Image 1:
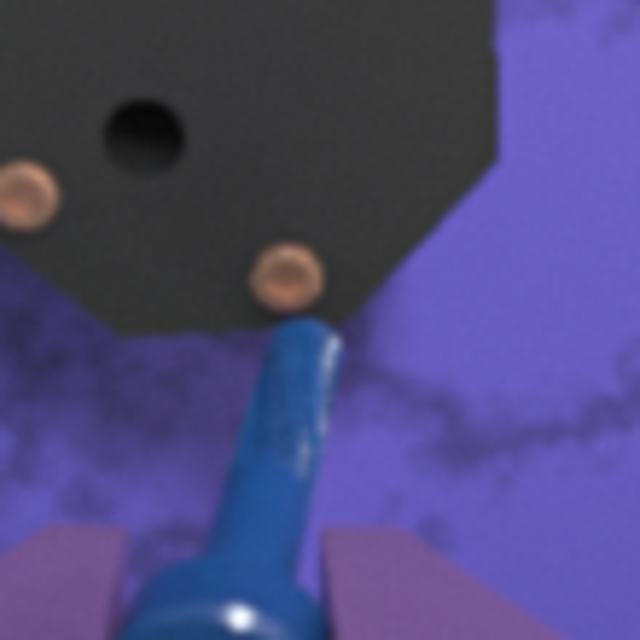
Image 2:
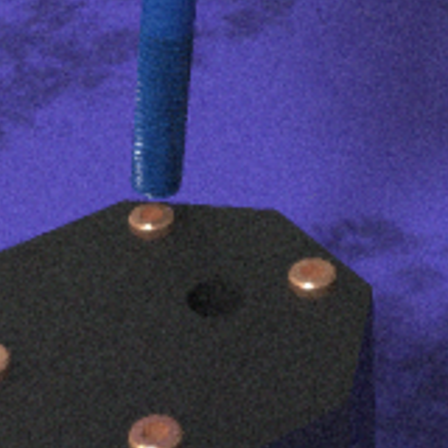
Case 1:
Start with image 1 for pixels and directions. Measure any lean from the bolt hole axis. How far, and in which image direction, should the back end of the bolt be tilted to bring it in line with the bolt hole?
9° to the right

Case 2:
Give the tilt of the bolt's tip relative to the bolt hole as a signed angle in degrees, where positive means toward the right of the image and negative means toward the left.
+9°

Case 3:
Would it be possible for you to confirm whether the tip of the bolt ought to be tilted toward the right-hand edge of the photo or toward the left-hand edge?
It ought to be tilted toward the left-hand edge.

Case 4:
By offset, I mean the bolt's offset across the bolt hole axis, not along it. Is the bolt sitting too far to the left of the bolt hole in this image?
No

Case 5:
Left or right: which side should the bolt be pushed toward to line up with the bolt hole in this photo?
left

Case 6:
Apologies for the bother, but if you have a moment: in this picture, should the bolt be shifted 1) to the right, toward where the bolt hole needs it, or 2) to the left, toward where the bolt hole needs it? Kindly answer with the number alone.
2

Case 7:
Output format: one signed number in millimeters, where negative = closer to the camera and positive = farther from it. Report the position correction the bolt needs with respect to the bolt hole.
-22.4
